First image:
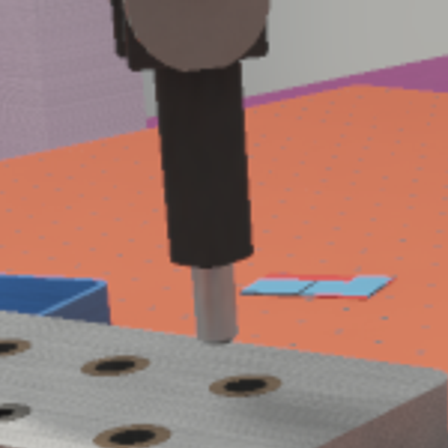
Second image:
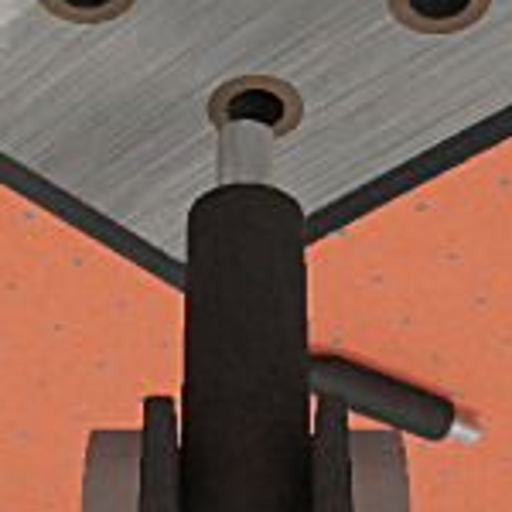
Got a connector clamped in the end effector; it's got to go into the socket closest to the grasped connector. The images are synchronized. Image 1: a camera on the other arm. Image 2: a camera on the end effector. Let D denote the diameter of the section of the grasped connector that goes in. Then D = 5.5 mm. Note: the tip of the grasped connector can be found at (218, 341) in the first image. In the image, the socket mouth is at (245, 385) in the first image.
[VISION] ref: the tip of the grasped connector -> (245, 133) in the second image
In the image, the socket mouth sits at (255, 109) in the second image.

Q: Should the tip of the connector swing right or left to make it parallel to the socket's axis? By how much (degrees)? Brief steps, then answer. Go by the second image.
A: Tip at (245, 133)
30 mm back along its center line: (245, 397)
If it were straight, that would be at (245, 397)
The difference has a component of 0.0 px right
At about 12.06 px/mm, that's 0.0 / 12.06 = 0.0 mm
Its back end leans asin(0.0 / 30) = 0° that way
Answer: 0°
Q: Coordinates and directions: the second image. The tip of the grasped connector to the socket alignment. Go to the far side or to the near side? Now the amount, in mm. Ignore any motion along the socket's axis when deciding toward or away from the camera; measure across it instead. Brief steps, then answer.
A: The second image: tip at (245, 133), socket at (255, 109)
The first image: tip at (218, 341), socket at (245, 385)
Let g be the gap along the axis, d the offset away from the second image's camera, and s the offset to the right in the second image
s ≈ -1.0 mm
In the second image it looks 2.4 mm out along the axis: 0.71 g + 0.7 d = 2.4
In the first image it looks -3.1 mm across the axis (right is positive): 0.99 d - 0.15 s = -3.1
Solving: g = 6.6 mm, d = -3.3 mm
Answer: far side, 3.3 mm
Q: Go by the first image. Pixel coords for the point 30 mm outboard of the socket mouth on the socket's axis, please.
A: (229, 152)
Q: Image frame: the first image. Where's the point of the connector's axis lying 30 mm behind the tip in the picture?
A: (199, 100)
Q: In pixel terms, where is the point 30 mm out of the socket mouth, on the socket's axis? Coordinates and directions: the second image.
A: (257, 353)
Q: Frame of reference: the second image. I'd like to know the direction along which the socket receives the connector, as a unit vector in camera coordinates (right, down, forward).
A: [0.00, -0.90, 0.44]
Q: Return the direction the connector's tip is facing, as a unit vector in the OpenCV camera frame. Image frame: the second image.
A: [0.00, -0.90, 0.44]
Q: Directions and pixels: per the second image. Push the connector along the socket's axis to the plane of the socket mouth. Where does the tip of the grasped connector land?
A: (245, 85)
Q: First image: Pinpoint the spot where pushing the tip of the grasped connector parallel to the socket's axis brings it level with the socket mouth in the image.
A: (221, 390)
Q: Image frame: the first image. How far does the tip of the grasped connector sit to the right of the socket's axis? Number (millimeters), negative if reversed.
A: -3.2
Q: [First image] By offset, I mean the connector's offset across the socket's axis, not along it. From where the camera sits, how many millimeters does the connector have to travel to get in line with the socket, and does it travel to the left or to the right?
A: 3.2 mm, to the right
